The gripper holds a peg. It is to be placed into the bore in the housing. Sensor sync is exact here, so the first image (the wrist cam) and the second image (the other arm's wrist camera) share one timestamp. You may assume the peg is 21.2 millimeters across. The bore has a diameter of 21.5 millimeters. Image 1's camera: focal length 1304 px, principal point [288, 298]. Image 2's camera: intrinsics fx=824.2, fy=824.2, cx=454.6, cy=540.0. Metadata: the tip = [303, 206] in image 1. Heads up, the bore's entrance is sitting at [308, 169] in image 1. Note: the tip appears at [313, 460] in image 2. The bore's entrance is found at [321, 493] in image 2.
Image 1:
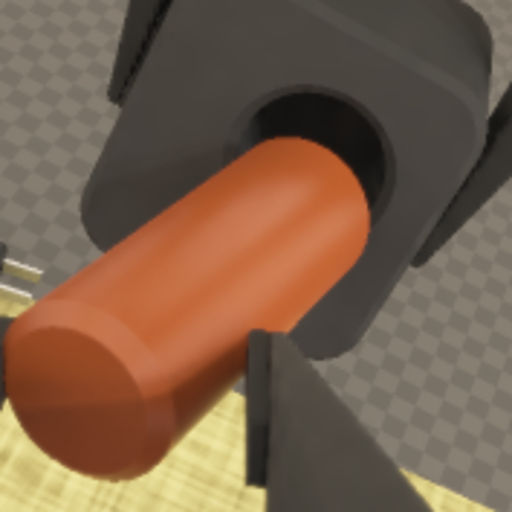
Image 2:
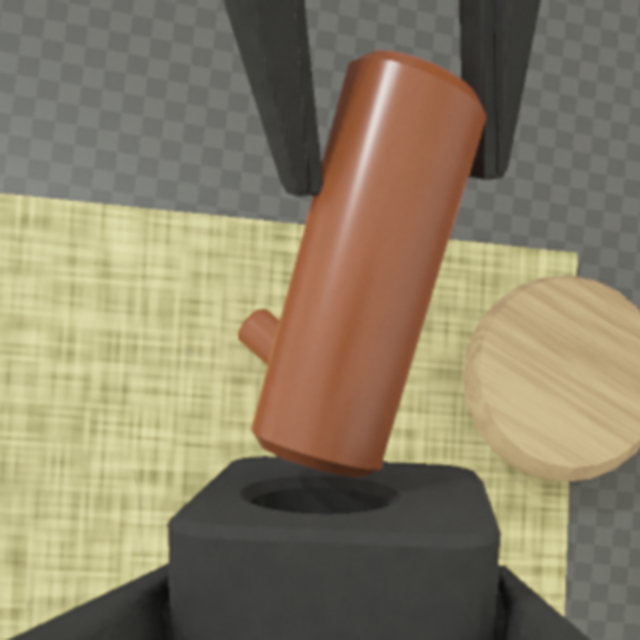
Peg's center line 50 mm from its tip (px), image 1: [115, 367]
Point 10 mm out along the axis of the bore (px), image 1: [297, 197]
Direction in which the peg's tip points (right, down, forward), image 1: [0.41, -0.40, 0.82]
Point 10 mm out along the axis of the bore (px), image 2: [321, 429]
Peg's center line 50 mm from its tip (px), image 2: [404, 137]
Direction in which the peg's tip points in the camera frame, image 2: [-0.30, 0.94, 0.18]
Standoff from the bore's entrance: 4.5 mm
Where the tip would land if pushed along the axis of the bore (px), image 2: [313, 488]
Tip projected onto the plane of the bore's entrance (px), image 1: [307, 193]
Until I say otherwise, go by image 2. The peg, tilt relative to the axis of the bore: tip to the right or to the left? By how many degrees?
Left, 15°
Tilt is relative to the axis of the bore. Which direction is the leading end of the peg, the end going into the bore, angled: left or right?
left
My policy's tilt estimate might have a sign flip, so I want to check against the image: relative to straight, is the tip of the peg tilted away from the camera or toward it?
The tip is tilted toward the camera.
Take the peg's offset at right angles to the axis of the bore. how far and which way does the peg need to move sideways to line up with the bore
1.2 mm right
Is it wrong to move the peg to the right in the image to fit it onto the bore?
No
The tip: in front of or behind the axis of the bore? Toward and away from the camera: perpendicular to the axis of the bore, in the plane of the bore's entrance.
Behind
